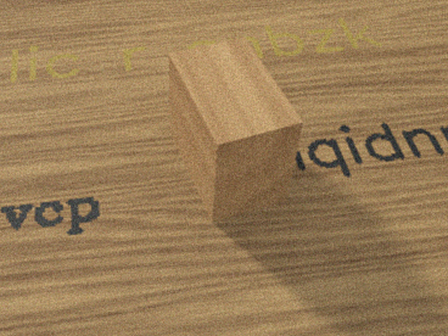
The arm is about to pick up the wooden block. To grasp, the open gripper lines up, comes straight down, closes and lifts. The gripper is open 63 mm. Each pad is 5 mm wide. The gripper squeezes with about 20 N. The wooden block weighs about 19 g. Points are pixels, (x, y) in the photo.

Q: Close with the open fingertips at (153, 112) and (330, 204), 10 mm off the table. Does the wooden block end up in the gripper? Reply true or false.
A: true
